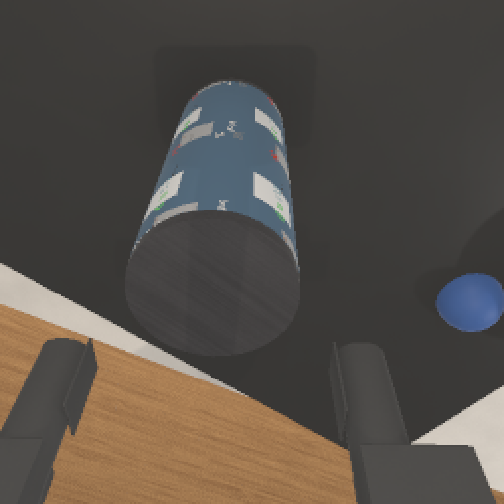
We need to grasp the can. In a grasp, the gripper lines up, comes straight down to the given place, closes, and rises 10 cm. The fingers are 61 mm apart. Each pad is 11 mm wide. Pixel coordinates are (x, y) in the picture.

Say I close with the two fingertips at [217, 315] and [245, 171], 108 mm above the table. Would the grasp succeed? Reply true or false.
true
